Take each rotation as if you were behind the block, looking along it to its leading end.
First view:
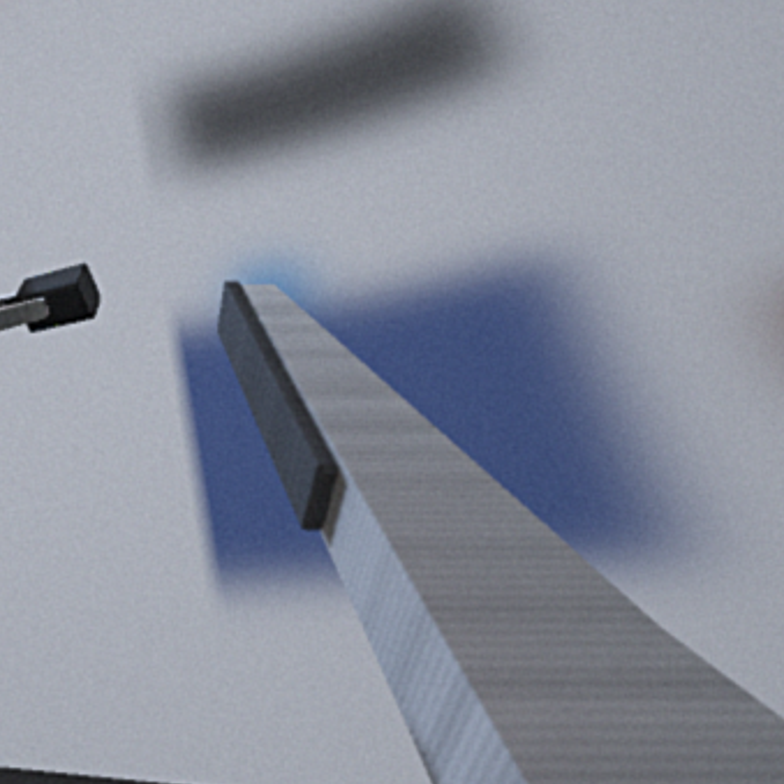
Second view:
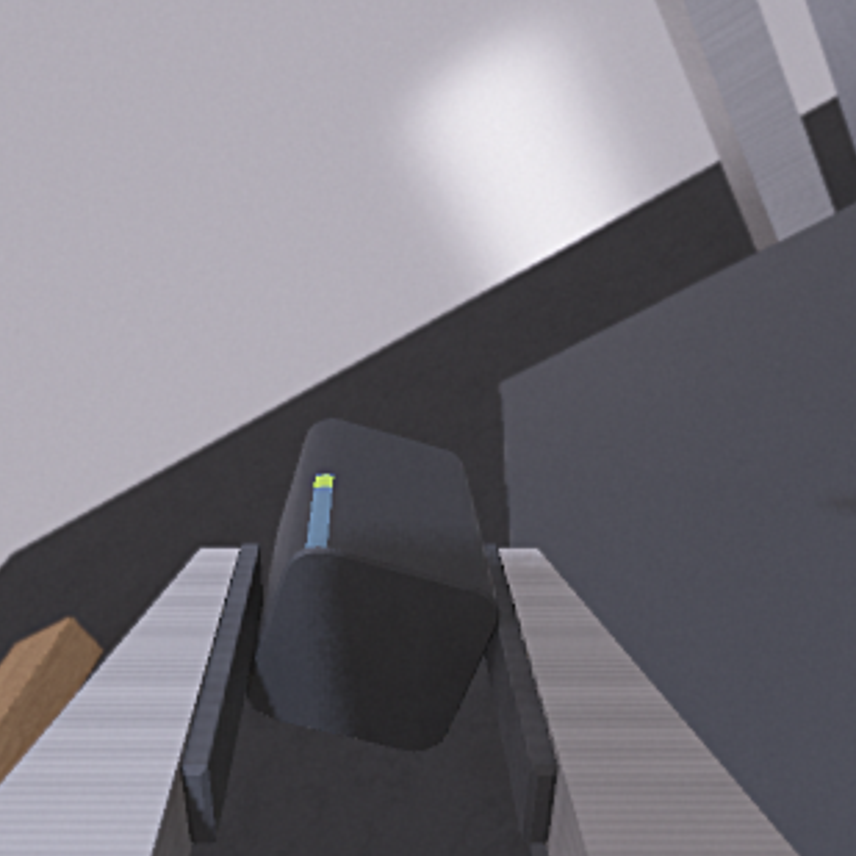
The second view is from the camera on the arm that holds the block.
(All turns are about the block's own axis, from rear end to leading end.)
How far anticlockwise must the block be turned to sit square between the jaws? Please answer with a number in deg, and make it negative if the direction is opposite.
+17.3
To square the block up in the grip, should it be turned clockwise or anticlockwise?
anticlockwise
